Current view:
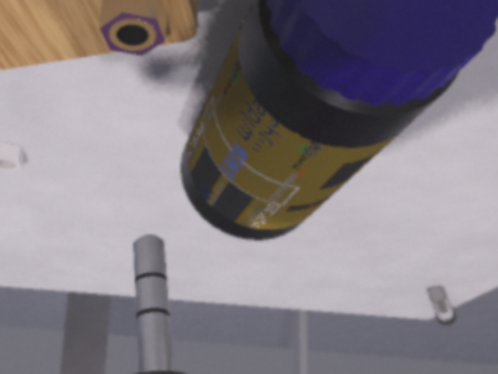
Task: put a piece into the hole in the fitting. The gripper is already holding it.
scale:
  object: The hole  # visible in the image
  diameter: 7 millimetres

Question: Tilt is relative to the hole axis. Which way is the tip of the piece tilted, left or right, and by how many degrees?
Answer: Left, 6 degrees
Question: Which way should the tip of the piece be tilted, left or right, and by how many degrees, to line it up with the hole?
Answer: Right, 6 degrees
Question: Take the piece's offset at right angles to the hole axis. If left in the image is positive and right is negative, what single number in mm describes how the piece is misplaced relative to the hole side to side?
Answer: -6.3 mm
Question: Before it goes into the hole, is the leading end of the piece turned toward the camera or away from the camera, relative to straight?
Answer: away
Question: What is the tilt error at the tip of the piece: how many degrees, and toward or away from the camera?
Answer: 10° away from the camera
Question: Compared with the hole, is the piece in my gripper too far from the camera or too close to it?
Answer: It's too far from the camera.
